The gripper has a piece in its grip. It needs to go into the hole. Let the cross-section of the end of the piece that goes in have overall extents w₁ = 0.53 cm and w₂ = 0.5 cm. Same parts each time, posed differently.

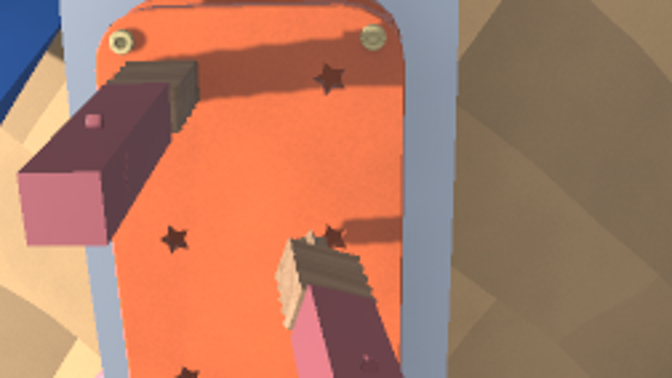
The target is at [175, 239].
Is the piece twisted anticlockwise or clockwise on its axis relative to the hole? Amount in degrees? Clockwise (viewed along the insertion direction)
19.6° clockwise
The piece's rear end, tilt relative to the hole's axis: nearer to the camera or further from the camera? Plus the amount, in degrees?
3.9° nearer
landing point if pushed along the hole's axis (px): [311, 235]

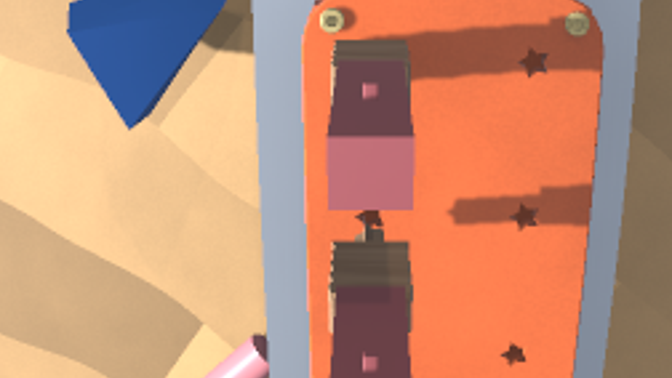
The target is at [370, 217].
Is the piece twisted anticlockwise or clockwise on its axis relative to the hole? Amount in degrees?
0.0°
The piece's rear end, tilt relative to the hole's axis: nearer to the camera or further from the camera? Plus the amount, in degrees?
0.0°
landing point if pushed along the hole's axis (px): [370, 217]

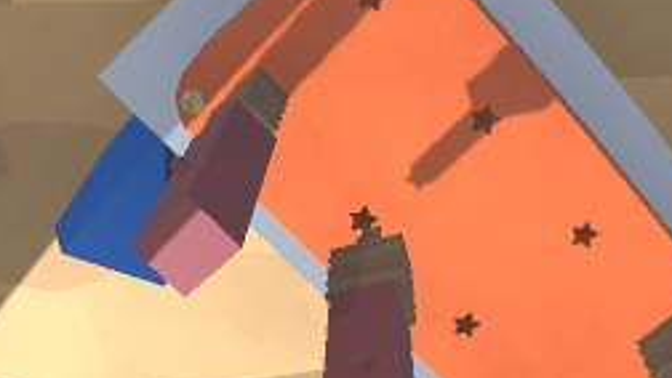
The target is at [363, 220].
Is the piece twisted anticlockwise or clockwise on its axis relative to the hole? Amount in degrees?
27.8° clockwise
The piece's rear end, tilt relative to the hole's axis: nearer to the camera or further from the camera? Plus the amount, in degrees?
1.1° nearer
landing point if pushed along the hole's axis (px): [371, 221]

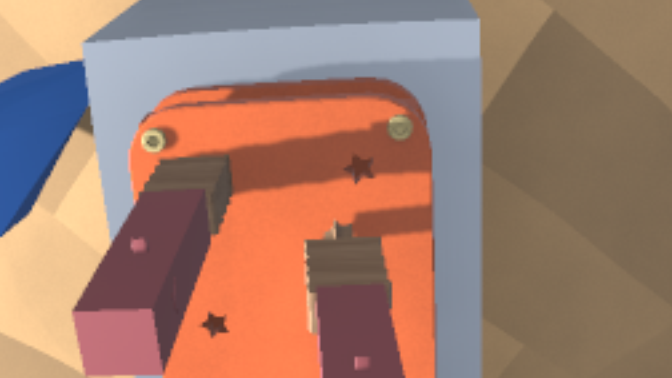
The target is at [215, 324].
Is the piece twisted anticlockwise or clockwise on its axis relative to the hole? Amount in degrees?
2.2° clockwise
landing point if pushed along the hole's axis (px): [339, 228]

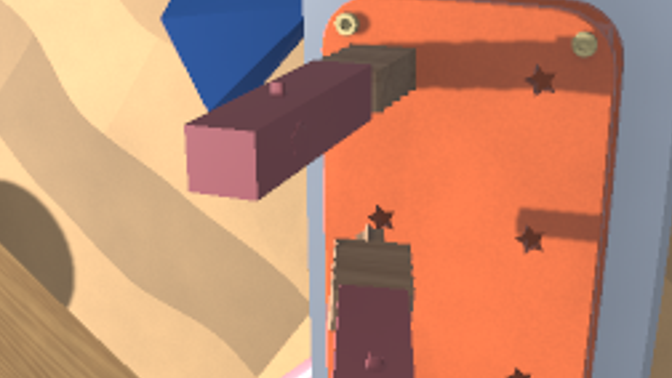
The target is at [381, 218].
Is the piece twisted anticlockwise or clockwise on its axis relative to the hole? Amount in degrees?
5.3° clockwise
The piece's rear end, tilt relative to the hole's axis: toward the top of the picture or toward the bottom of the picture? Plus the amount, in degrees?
0.7° down
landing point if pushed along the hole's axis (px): [394, 212]

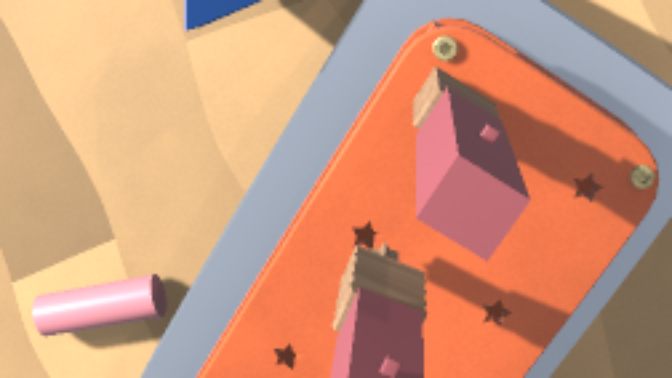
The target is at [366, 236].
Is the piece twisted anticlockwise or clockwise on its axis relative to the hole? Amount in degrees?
9.3° anticlockwise
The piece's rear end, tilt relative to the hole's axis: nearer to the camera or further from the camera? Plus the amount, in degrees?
0.3° nearer
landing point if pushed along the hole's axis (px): [385, 244]

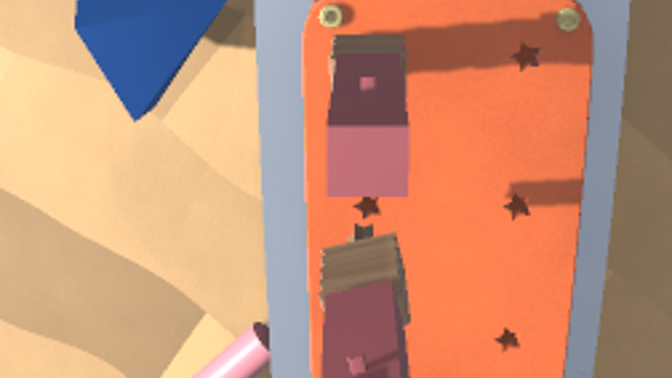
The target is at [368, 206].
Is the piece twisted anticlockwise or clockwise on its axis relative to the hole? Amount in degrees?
13.4° anticlockwise
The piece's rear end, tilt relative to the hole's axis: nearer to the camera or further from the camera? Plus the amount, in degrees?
0.0°
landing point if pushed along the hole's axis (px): [363, 202]

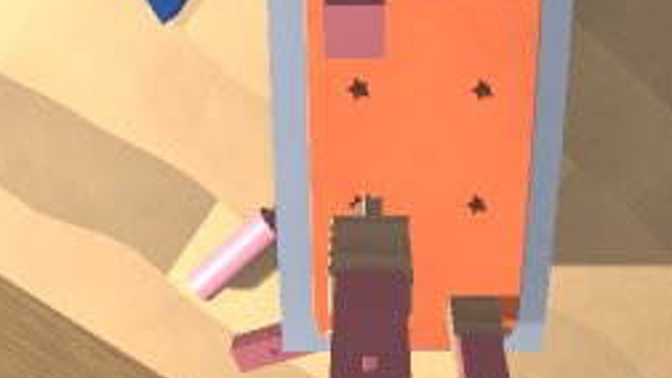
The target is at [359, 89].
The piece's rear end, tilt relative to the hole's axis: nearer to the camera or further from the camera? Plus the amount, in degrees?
2.1° further
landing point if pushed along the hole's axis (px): [370, 92]
